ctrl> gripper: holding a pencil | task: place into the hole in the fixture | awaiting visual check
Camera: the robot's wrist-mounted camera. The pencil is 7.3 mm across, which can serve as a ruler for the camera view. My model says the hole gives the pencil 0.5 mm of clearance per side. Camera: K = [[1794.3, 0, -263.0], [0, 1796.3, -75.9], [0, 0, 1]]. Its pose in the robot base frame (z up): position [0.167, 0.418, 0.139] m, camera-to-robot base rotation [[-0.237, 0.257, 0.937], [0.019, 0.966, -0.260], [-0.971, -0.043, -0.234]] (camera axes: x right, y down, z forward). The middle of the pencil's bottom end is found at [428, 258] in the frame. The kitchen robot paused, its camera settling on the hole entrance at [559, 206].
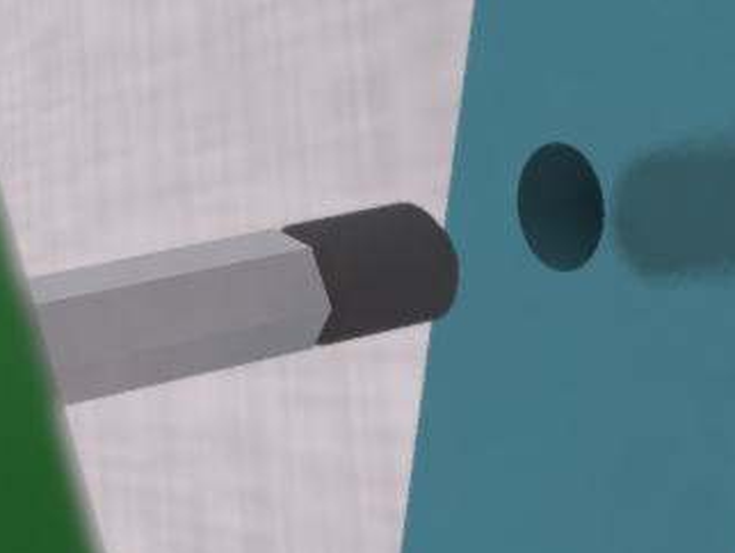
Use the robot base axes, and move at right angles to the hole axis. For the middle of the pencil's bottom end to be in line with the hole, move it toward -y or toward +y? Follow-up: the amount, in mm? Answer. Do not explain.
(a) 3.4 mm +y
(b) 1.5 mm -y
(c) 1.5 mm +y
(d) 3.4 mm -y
d
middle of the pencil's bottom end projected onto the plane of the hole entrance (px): [586, 258]
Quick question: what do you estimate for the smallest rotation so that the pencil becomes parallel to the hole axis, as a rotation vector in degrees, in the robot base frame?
[10, 3, 0]
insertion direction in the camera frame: [0.97, 0.04, 0.23]
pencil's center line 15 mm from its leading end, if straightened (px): [205, 258]
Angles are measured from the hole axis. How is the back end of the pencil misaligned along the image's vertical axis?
Tilted down
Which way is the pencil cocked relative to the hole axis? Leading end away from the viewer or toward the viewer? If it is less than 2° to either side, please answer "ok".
away
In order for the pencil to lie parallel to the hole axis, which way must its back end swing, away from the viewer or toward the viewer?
away
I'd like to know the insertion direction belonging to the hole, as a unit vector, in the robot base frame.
[0.00, 0.00, -1.00]
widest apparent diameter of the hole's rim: 130 px
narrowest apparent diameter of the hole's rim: 86 px
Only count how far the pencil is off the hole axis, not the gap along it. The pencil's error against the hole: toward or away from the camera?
Toward
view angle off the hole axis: 52°
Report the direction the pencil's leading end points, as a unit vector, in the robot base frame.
[0.05, -0.18, -0.98]
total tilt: 11°
